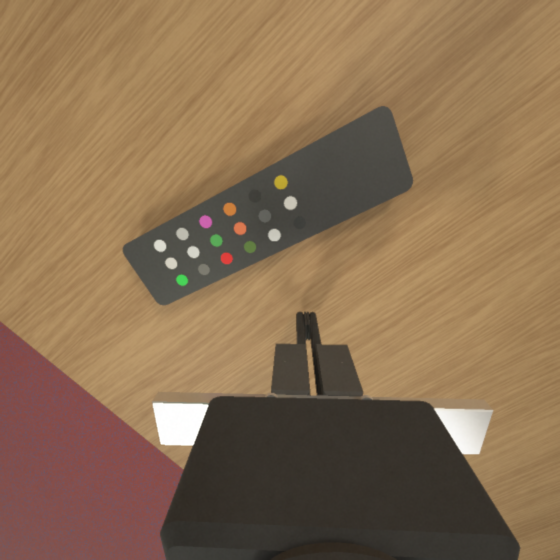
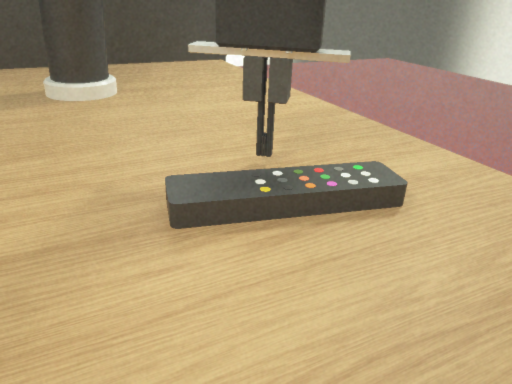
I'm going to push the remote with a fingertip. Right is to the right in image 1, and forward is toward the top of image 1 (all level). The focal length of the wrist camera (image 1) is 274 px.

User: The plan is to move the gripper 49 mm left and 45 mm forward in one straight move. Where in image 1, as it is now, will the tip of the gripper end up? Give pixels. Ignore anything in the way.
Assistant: [230, 253]

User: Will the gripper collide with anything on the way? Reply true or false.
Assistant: true

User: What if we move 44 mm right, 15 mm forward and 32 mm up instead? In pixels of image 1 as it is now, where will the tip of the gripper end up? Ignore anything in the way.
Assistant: [390, 323]
